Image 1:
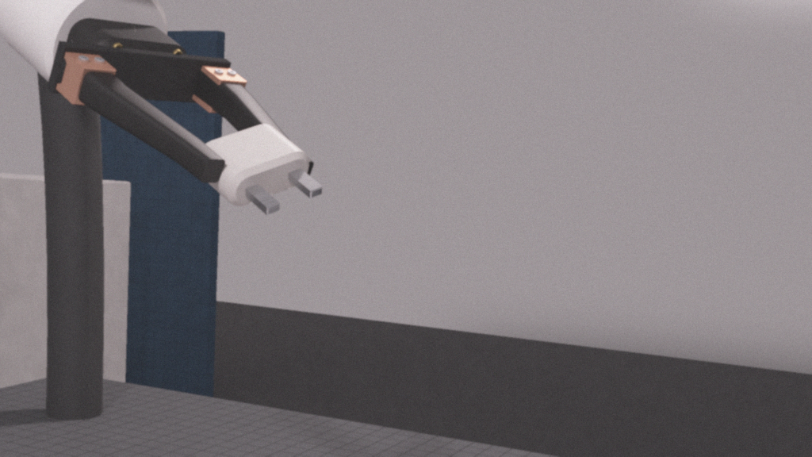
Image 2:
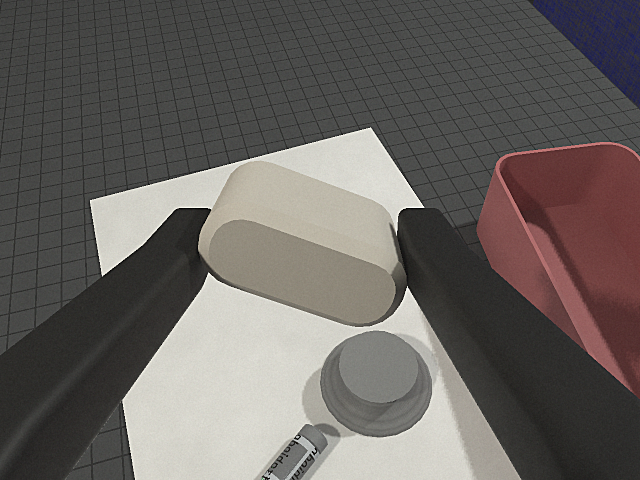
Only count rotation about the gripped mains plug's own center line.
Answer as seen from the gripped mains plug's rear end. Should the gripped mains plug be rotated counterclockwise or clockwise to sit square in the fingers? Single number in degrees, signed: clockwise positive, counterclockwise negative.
-21.1

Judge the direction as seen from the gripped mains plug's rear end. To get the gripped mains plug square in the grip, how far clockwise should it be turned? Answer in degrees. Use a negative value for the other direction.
-21.1

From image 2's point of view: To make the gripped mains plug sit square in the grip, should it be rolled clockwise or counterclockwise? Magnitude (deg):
counterclockwise, 21.1 degrees

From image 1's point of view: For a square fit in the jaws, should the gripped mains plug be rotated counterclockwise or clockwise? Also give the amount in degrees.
clockwise, 21.1 degrees

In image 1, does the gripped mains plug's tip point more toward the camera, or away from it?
toward
